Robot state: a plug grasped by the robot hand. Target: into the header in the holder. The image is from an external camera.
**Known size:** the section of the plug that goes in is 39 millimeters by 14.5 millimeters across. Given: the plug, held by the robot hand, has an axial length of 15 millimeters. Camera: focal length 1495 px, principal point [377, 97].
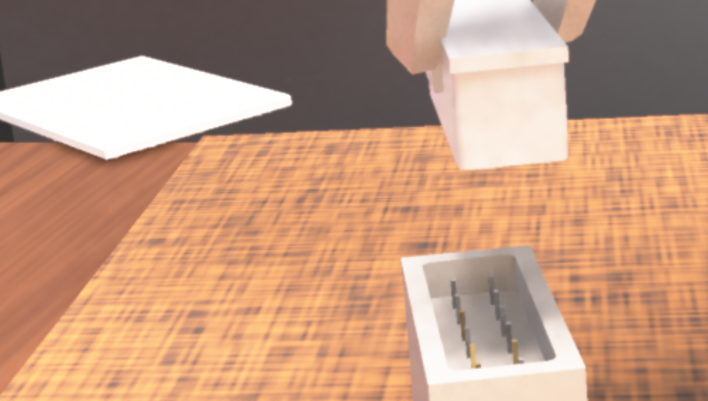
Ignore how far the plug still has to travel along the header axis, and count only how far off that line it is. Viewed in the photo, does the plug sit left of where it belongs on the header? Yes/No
No
